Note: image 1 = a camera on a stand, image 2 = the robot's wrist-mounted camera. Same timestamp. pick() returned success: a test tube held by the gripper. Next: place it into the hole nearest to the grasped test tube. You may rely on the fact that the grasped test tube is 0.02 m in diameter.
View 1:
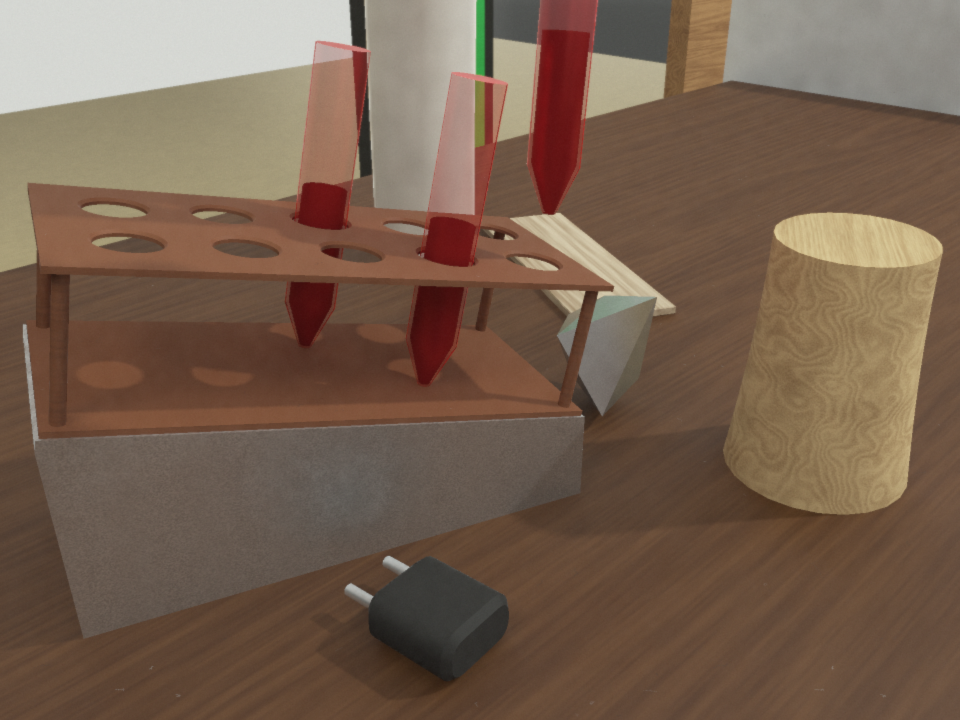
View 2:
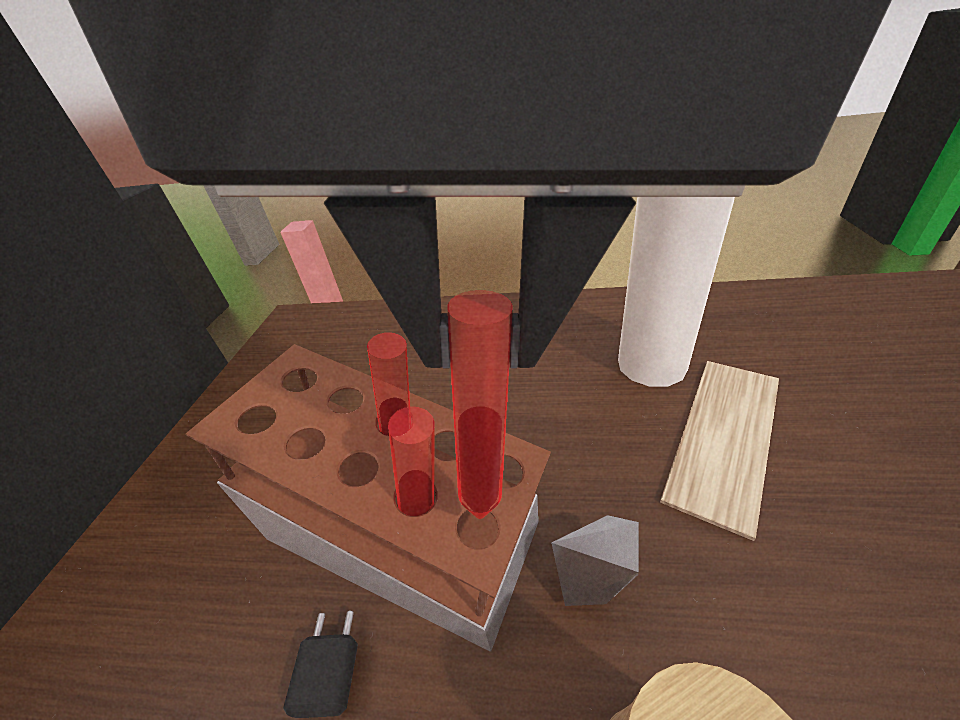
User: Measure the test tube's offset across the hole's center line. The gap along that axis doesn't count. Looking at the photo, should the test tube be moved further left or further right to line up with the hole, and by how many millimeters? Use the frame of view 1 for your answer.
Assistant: Further left, 2 mm
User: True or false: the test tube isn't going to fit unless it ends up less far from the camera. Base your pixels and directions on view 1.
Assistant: False
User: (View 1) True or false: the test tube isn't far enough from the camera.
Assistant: True
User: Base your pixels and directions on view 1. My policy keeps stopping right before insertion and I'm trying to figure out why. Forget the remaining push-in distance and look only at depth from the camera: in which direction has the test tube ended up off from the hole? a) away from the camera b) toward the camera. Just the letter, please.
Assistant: b
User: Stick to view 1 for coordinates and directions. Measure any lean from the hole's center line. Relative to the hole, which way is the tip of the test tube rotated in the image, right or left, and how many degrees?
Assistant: Right, 7 degrees
